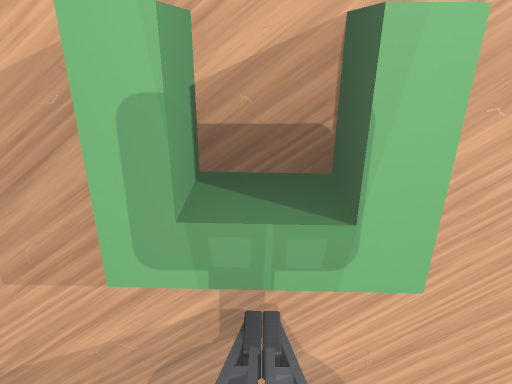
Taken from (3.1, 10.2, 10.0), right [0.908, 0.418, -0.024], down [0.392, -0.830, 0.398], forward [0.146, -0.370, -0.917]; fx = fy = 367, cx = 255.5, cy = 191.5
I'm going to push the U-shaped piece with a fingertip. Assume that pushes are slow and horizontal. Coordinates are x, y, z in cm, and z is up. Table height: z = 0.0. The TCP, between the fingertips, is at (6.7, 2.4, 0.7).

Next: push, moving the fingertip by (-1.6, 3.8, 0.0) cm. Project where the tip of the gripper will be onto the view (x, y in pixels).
(268, 207)

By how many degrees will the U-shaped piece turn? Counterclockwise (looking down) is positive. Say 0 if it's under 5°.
0
